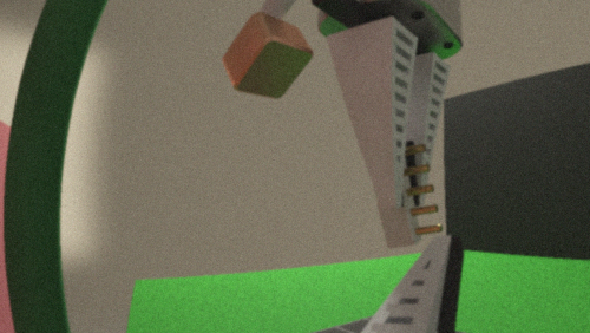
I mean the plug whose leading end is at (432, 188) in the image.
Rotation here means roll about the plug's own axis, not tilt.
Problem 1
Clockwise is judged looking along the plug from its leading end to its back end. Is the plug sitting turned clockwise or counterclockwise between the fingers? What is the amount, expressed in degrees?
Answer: 10° counterclockwise
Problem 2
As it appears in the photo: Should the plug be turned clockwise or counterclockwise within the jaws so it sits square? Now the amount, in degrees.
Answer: 10° clockwise
